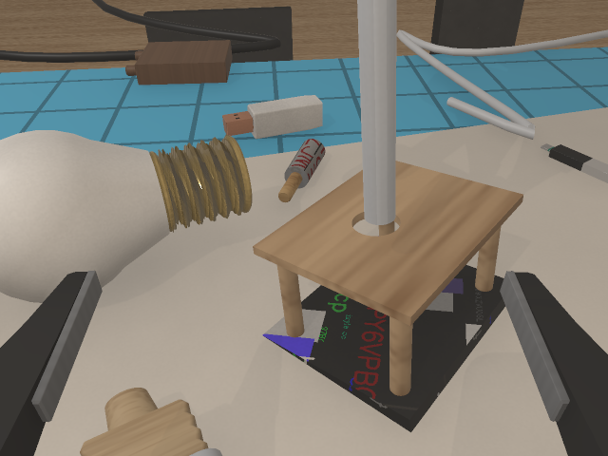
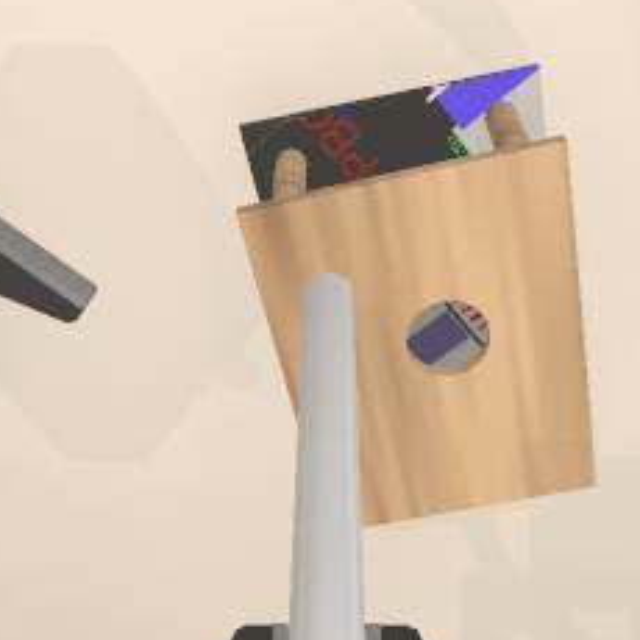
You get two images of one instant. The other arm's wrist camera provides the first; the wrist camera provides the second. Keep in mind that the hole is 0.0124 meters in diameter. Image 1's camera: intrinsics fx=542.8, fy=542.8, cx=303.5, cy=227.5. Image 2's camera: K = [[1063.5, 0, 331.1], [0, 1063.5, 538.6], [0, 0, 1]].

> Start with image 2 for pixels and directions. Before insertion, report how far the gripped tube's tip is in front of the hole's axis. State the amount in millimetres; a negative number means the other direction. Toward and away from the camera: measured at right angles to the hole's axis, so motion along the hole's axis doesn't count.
17.4

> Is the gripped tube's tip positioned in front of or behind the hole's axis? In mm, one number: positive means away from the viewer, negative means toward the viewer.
-17.4

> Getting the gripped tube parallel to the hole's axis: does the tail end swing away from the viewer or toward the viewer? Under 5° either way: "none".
none

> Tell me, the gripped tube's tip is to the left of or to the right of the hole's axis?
Left
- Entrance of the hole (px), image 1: (376, 222)
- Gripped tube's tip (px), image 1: (379, 216)
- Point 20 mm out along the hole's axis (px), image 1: (374, 150)
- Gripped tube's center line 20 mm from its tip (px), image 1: (378, 124)
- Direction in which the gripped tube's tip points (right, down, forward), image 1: [0.09, 0.83, 0.55]
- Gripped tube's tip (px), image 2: (328, 295)
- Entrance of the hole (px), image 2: (448, 339)
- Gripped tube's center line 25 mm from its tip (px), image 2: (328, 400)
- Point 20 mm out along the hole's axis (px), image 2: (461, 413)
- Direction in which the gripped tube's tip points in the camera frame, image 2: [0.00, -0.63, 0.78]
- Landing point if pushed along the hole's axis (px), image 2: (328, 240)
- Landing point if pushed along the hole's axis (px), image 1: (380, 280)
